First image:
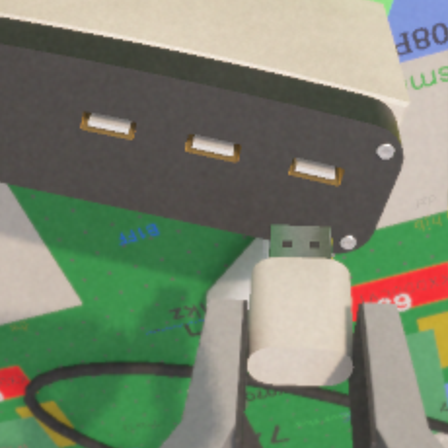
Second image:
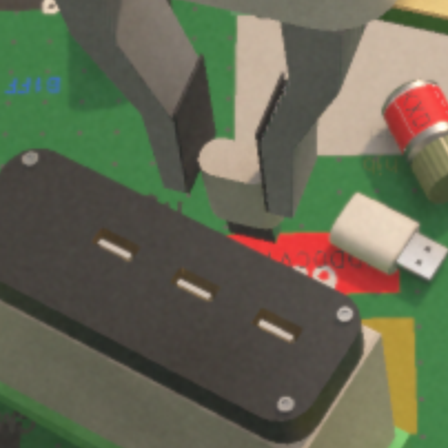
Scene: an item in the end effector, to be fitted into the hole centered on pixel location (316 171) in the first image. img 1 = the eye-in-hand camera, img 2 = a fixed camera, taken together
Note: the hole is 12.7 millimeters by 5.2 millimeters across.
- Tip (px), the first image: (300, 233)
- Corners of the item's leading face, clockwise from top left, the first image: (270, 224), (331, 225), (329, 243), (269, 241)
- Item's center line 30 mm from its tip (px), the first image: (300, 349)
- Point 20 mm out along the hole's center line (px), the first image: (318, 224)
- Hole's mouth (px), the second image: (277, 325)
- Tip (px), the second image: (255, 231)
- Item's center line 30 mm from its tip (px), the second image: (239, 169)
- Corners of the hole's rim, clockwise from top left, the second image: (261, 307), (304, 328), (293, 344), (250, 323)
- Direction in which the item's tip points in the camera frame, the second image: [0.06, 0.55, 0.83]
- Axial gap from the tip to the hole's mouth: 32.6 mm
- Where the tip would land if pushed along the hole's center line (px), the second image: (270, 296)
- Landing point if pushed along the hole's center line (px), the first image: (298, 144)

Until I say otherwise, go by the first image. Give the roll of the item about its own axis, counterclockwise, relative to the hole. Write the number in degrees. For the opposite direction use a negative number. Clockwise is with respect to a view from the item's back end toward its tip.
13

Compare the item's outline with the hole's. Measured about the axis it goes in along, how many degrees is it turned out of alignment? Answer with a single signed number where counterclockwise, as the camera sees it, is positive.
+13 degrees

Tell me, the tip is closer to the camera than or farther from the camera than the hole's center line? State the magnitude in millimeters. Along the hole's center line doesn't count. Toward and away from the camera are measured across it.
Closer, 7.8 mm

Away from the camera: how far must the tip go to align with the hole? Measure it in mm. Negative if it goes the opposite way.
7.8

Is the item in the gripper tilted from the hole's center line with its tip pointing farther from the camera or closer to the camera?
Closer

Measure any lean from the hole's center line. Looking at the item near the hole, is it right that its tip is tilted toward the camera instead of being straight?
Yes

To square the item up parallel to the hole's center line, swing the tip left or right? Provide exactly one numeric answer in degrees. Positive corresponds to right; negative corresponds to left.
0

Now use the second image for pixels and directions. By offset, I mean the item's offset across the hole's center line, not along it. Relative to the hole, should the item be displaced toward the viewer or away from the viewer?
Toward the viewer
